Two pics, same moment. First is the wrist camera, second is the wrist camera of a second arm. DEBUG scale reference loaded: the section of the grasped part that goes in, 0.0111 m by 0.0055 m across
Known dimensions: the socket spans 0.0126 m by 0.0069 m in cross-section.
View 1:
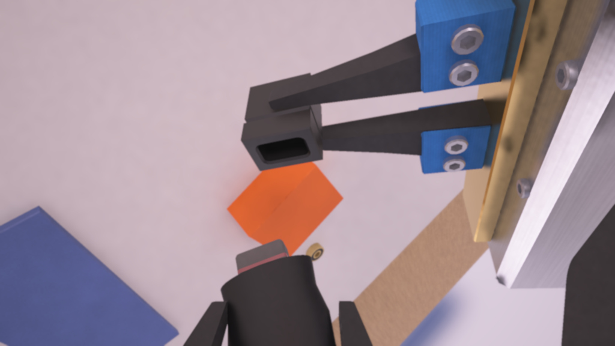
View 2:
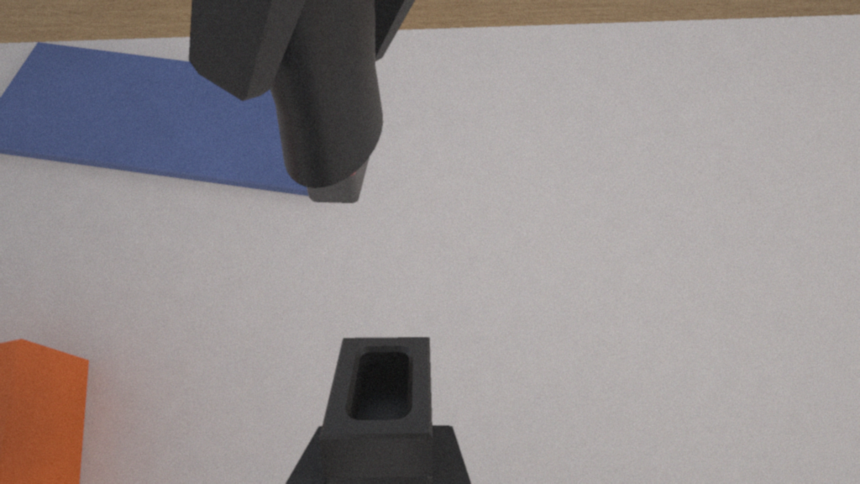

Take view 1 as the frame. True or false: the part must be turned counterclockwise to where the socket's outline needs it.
True

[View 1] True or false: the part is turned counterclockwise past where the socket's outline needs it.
False

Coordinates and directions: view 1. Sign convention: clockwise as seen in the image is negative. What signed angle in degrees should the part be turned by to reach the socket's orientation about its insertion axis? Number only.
4

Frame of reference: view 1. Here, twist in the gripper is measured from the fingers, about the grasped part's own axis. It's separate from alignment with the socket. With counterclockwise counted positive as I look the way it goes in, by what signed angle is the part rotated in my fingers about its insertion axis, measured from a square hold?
12°

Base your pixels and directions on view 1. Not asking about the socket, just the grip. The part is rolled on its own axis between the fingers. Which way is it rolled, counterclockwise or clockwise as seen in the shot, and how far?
Counterclockwise, 12°

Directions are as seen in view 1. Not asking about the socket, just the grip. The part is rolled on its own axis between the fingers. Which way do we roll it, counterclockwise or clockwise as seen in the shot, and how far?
Clockwise, 12°

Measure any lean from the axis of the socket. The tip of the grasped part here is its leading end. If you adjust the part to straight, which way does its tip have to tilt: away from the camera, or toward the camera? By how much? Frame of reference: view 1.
Toward the camera, 7 degrees

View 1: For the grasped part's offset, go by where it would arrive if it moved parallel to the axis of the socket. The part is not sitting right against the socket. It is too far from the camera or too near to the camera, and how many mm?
Too far from the camera, by 5.5 mm.

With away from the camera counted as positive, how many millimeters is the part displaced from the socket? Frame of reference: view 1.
5.5 mm

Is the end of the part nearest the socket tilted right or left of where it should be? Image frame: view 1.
left

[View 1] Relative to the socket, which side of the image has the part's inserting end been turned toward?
Left

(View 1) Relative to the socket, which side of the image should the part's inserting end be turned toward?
Right

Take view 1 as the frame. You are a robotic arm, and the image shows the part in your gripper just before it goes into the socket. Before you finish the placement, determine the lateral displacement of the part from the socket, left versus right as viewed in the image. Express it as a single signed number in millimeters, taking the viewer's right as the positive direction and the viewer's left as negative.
-3.2 mm

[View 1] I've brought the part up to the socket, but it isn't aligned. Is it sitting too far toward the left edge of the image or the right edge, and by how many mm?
The left edge, 3.2 mm

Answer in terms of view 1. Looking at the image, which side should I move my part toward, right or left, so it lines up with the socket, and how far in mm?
Right, 3.2 mm
